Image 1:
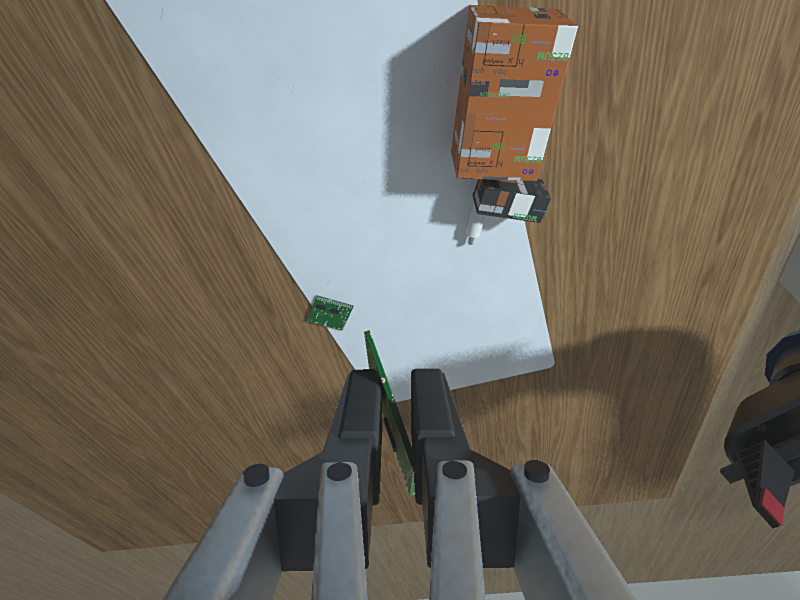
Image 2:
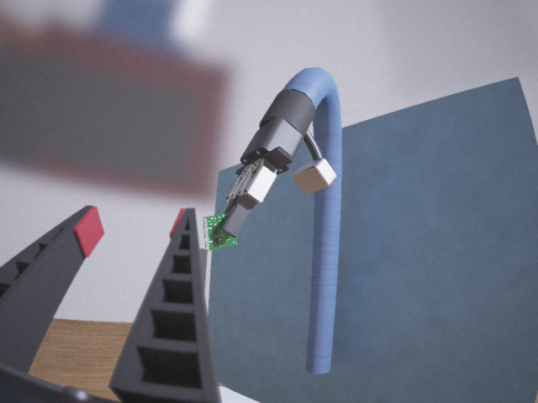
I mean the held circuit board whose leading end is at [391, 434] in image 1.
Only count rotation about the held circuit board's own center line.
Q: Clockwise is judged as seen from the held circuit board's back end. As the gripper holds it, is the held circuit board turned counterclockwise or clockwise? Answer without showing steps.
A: Counterclockwise

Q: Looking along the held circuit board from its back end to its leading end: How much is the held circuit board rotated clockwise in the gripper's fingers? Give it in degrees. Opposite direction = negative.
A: -19

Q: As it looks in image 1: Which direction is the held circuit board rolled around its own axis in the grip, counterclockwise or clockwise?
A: Counterclockwise

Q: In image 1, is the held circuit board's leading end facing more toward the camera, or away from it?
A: Away

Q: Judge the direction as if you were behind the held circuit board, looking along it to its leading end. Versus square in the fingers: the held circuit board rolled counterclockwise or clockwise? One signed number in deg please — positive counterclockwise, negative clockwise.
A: 19
